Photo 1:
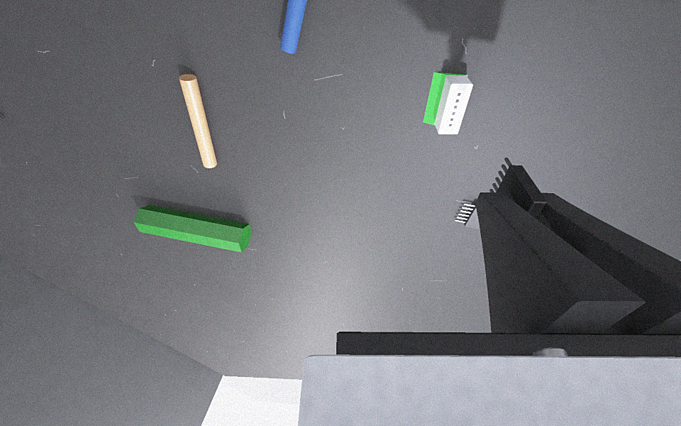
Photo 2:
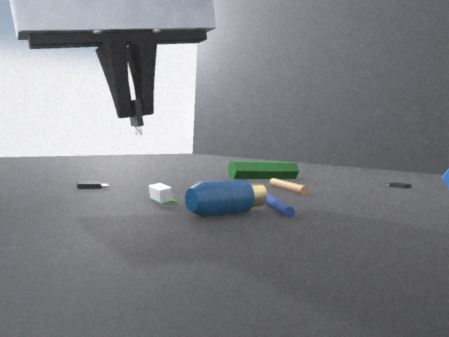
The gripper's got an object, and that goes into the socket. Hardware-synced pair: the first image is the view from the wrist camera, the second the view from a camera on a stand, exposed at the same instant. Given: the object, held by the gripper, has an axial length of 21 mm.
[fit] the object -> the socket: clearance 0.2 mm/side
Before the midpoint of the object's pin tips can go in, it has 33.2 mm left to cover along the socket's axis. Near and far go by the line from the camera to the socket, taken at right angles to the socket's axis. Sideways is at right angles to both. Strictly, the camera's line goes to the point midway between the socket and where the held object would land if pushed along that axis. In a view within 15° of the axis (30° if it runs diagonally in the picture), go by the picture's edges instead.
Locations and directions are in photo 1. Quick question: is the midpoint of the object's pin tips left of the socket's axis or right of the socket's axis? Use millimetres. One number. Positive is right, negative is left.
1.9
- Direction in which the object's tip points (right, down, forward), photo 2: [0.11, 0.98, 0.17]
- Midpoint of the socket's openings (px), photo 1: x=454, y=110
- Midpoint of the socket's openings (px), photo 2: x=159, y=186
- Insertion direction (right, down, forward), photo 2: [0.11, 0.98, 0.17]
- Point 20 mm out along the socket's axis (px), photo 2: x=155, y=155
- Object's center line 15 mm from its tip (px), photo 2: x=135, y=110
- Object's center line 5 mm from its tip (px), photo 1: x=503, y=184
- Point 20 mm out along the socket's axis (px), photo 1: x=469, y=138
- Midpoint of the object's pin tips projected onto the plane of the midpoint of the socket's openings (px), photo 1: x=468, y=123

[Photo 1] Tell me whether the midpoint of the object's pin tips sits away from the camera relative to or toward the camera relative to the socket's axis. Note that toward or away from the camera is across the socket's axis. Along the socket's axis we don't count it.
Away

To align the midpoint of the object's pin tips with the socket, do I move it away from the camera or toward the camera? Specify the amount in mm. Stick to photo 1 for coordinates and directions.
Toward, 8.4 mm
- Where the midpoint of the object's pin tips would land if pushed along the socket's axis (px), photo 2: x=146, y=187
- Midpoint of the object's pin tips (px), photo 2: x=138, y=135
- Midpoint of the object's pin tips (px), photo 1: x=498, y=174

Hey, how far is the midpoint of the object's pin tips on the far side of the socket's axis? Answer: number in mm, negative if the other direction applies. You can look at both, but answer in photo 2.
3.1

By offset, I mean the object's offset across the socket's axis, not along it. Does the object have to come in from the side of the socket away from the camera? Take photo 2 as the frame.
Yes
